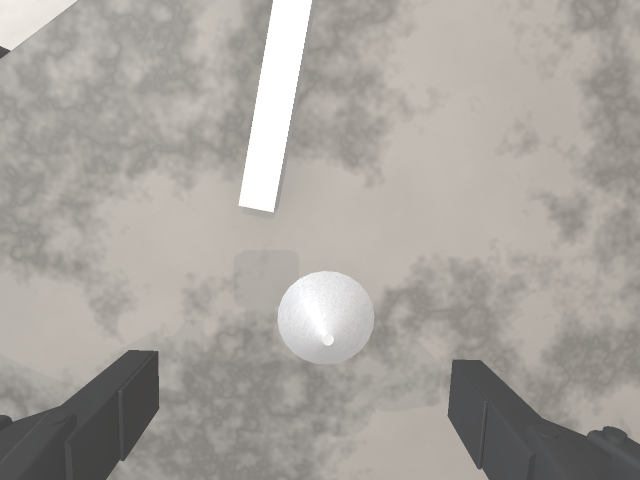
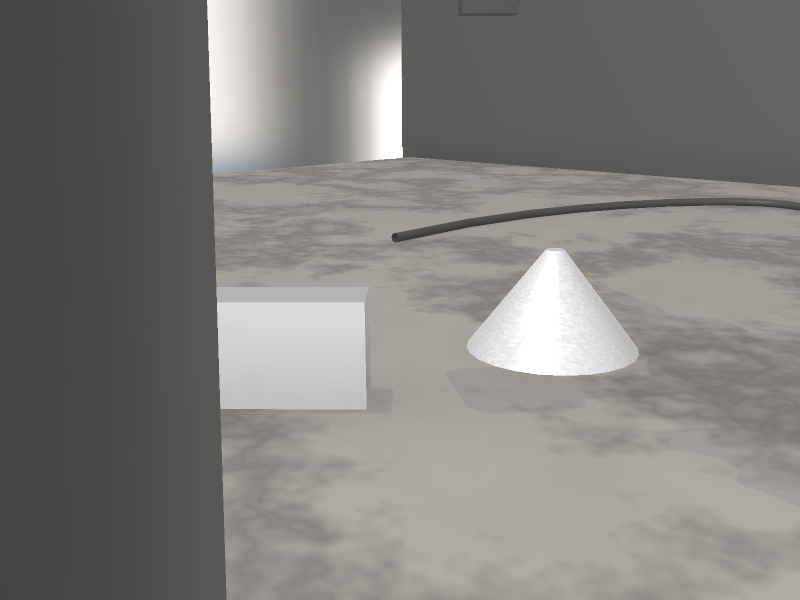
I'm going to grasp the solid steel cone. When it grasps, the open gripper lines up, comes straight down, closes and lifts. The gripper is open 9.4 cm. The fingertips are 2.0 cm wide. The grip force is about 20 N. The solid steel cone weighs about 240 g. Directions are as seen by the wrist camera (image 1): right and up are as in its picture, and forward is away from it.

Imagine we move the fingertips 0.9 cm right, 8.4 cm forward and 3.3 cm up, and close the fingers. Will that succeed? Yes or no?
No
